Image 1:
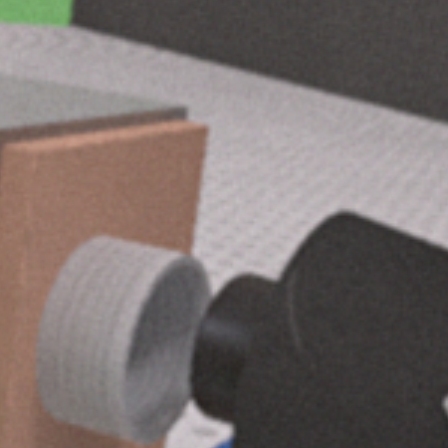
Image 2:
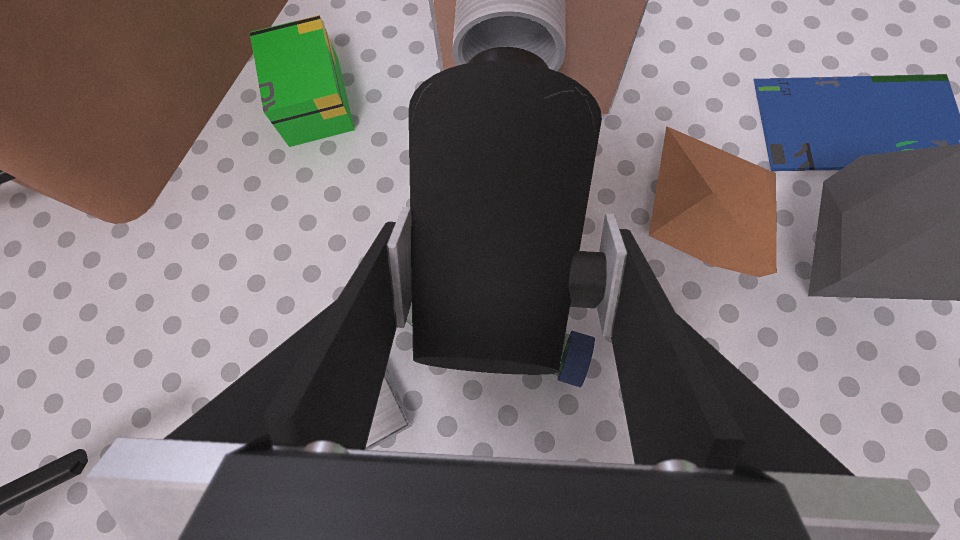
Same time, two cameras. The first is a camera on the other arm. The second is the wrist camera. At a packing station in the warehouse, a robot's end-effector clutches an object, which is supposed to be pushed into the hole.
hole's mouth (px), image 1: [168, 350]
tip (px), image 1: [224, 344]
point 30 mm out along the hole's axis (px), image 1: [359, 400]
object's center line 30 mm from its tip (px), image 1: [420, 402]
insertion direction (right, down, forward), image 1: [-0.84, -0.26, 0.47]
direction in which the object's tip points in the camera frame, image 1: [-0.82, -0.29, 0.49]
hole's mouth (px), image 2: [508, 55]
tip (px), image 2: [507, 76]
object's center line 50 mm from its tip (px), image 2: [492, 271]
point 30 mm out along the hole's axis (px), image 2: [504, 159]
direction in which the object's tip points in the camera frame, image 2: [0.08, -0.96, 0.27]
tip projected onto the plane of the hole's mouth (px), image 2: [508, 46]
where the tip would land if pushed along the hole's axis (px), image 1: [171, 331]
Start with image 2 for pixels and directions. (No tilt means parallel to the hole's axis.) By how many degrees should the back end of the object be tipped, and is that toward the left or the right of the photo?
2°, toward the right.
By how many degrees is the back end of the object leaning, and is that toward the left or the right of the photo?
2°, toward the left.
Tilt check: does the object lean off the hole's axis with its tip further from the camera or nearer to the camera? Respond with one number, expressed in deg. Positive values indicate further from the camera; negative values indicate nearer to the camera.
-2
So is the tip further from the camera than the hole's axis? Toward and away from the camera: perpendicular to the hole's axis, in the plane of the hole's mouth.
no
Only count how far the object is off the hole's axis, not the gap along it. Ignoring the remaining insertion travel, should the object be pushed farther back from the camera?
Yes.
